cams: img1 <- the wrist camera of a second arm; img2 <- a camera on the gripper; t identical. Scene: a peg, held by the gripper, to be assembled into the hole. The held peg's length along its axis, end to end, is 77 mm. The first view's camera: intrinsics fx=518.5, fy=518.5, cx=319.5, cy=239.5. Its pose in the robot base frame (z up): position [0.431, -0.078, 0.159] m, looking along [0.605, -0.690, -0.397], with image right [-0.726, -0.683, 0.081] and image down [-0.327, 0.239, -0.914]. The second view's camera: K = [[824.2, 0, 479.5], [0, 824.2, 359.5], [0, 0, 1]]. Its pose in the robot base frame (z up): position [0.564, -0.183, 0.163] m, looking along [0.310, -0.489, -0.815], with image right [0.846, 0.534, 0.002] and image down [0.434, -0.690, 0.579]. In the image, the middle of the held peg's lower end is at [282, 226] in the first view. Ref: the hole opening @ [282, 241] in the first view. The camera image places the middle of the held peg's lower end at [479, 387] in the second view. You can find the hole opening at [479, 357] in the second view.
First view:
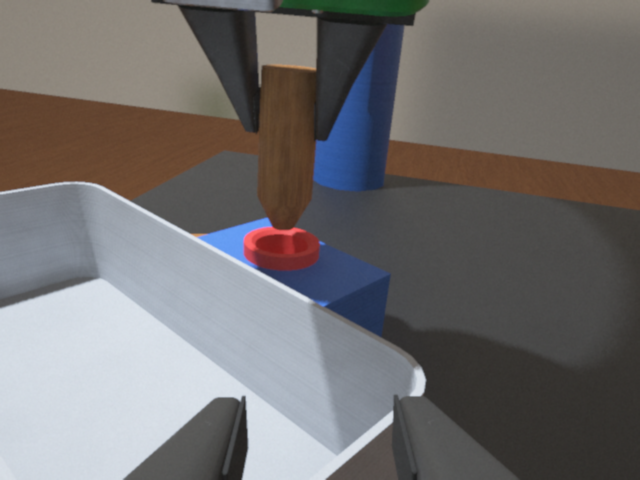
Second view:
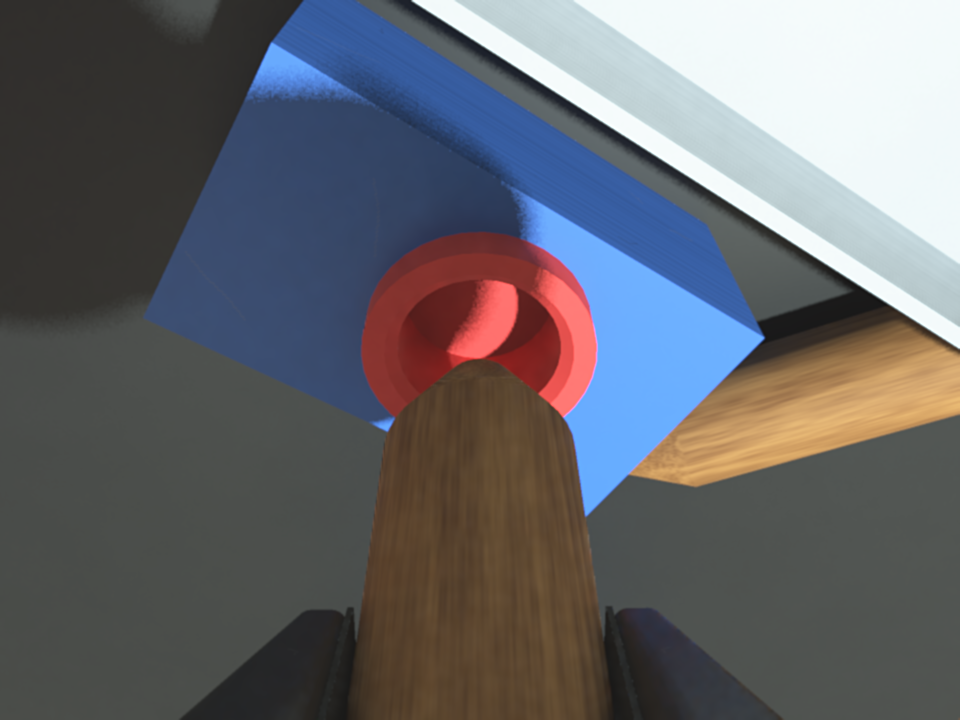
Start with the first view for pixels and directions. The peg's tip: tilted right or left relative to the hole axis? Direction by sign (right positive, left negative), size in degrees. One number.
0
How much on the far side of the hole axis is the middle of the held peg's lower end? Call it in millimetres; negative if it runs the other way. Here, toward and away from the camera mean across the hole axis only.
0.0
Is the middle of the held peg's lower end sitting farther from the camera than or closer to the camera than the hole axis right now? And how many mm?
0.0 mm
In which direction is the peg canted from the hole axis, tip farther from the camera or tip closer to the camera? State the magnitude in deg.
0 deg
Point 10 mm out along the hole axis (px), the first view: [283, 223]
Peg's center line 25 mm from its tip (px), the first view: [285, 179]
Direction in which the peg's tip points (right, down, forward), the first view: [-0.08, 0.91, 0.40]
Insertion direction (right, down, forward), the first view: [-0.08, 0.91, 0.40]
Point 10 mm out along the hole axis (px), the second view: [479, 394]
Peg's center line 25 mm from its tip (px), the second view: [479, 500]
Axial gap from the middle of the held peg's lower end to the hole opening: 8.1 mm
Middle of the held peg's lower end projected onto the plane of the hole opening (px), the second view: [479, 357]
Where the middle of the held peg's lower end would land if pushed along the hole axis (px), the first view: [282, 240]
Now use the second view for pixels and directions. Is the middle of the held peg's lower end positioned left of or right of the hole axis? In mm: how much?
0.0 mm
